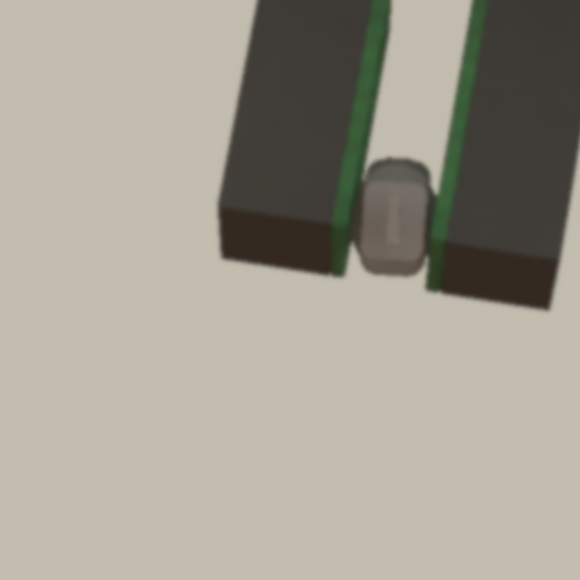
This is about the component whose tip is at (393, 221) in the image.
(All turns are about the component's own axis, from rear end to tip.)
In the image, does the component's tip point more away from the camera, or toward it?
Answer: toward
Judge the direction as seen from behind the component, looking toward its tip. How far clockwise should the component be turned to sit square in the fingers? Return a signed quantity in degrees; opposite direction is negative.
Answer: -5
